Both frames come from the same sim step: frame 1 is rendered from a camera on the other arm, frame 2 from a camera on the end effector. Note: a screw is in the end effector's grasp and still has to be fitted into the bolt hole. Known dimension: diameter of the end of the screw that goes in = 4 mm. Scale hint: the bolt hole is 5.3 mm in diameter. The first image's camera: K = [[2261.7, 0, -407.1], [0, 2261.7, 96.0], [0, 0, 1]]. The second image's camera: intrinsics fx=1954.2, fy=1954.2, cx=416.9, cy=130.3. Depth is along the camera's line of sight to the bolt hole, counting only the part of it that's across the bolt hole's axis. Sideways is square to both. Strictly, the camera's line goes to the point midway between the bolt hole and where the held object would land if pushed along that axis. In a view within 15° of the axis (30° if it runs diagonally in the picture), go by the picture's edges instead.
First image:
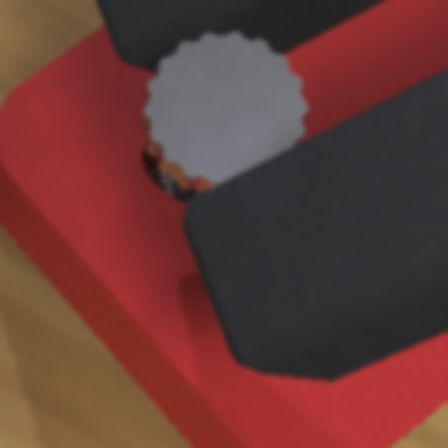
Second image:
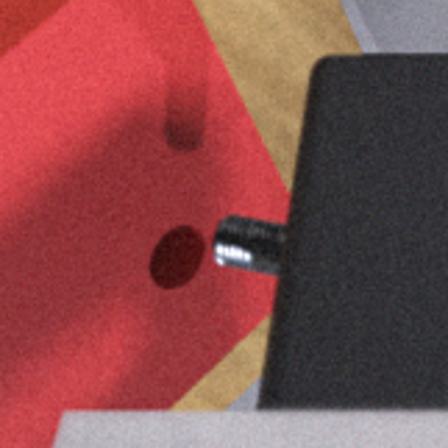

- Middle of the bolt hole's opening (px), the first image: [178, 160]
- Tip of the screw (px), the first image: [189, 177]
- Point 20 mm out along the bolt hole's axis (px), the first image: [255, 38]
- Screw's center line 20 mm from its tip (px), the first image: [222, 114]
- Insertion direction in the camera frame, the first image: [-0.01, 0.42, 0.91]
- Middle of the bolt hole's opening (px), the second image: [177, 257]
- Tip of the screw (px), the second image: [228, 239]
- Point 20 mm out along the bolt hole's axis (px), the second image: [349, 365]
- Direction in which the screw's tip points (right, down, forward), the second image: [-0.81, -0.12, 0.58]
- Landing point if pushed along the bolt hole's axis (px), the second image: [190, 216]
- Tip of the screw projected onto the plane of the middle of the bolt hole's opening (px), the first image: [173, 202]
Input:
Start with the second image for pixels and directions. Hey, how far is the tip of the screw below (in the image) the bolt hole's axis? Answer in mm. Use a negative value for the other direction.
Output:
-3.1
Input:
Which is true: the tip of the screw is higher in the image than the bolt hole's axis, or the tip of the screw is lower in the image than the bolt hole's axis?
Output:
Higher
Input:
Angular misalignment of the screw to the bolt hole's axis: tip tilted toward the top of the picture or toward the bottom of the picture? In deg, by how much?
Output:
Down, 15°
